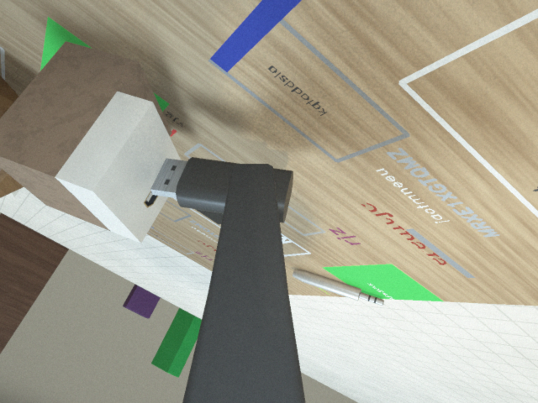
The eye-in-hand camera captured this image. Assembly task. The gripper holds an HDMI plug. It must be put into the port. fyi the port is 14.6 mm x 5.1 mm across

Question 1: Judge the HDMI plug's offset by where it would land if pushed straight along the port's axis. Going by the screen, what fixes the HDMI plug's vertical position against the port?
Bring it lower

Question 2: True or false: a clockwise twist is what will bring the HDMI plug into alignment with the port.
False

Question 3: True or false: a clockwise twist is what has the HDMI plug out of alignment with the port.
True

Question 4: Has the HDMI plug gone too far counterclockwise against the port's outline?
No

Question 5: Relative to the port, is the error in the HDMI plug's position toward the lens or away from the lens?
Toward the lens

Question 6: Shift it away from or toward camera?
Away

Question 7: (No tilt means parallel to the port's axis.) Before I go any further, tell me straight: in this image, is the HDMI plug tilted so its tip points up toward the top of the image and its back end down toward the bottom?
No

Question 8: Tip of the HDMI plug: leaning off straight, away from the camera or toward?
Toward
